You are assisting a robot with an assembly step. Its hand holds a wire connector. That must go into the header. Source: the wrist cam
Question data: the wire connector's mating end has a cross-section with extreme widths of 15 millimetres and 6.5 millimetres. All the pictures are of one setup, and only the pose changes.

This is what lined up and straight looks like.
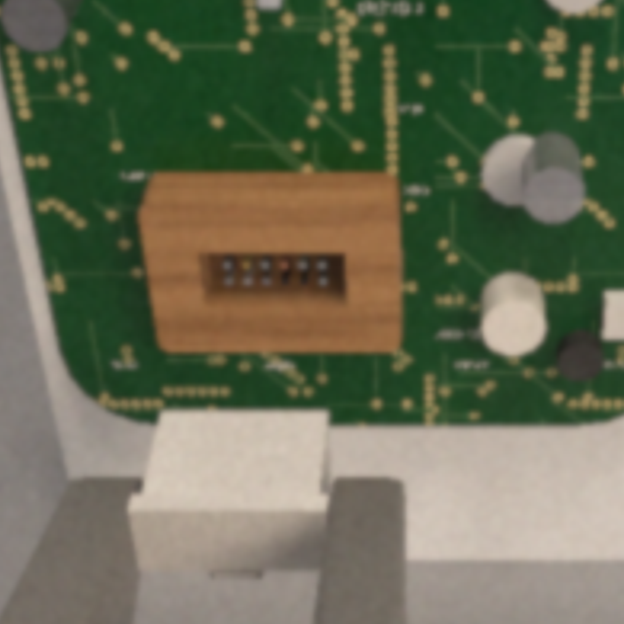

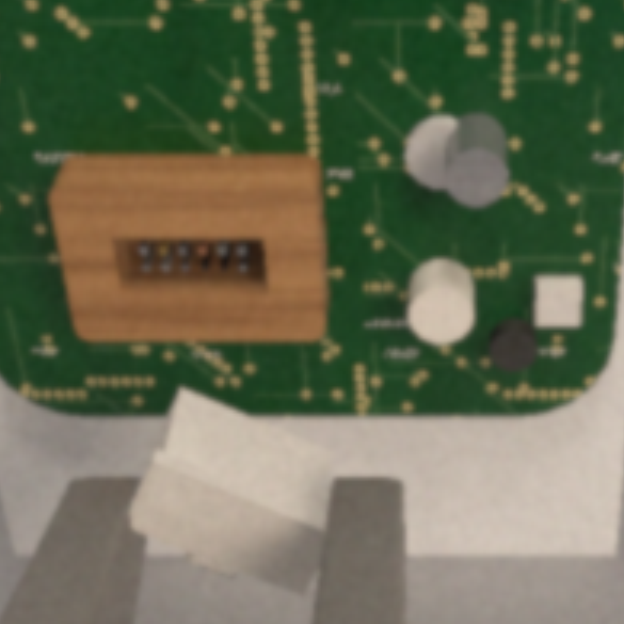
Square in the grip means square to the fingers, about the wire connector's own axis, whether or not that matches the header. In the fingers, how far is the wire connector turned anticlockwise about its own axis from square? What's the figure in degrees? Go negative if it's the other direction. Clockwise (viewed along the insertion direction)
-27
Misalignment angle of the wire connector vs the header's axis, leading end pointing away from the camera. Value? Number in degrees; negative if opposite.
9
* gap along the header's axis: 23.5 mm

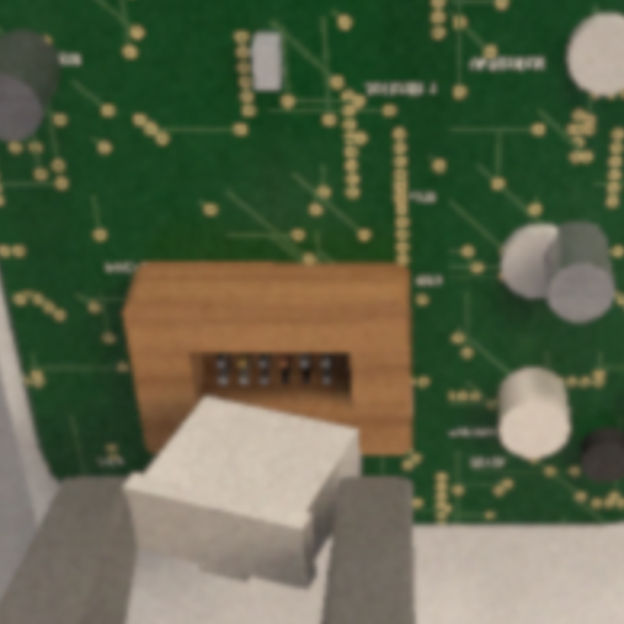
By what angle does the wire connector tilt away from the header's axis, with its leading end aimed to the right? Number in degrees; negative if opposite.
19
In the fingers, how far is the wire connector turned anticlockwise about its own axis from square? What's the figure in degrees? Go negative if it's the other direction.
0
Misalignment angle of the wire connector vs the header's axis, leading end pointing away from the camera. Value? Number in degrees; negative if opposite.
-4
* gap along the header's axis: 8.5 mm

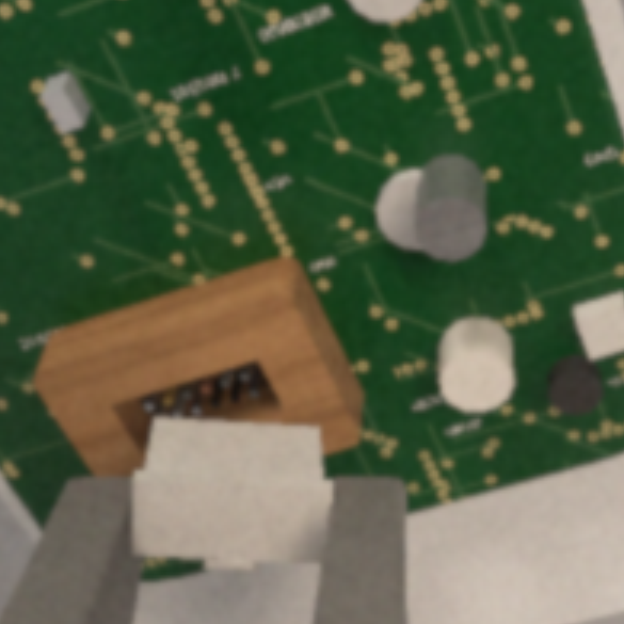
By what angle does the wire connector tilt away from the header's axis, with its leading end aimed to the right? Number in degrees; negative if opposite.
-2
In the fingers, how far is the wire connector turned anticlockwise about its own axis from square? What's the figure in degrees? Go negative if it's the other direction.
-6
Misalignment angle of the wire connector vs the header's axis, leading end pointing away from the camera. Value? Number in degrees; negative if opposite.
15
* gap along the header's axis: 4.4 mm

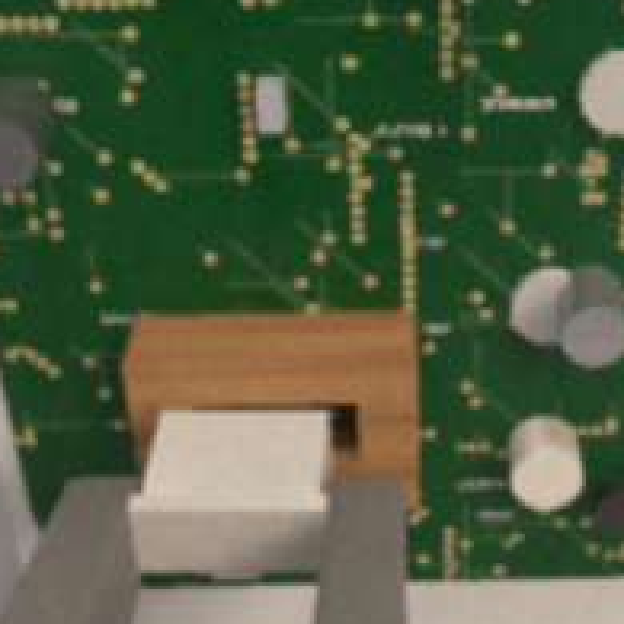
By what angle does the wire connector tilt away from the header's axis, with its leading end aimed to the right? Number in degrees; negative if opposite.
1
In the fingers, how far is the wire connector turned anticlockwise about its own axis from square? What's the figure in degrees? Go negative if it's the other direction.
0
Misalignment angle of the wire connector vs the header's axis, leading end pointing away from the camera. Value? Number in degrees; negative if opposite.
-3
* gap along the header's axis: 0.5 mm

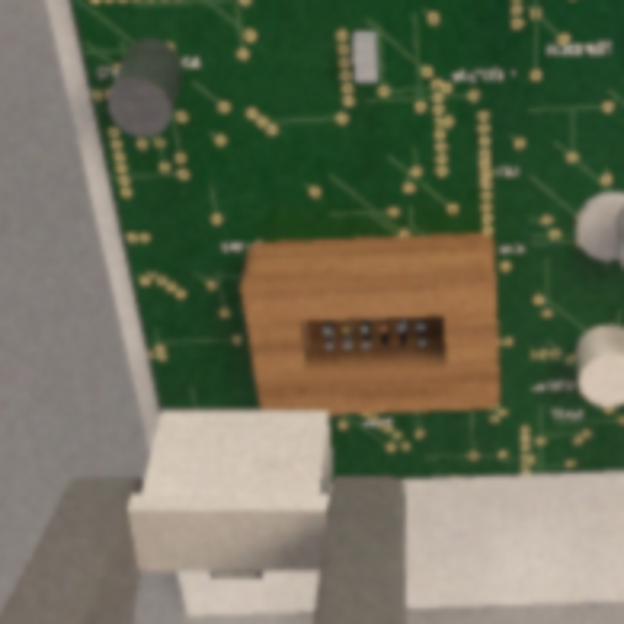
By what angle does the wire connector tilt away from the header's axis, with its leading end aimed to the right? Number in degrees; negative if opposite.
0
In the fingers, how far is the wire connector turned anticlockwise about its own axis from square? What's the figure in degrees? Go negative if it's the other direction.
0
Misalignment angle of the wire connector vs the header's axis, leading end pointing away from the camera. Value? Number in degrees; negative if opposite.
0
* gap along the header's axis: 24.2 mm
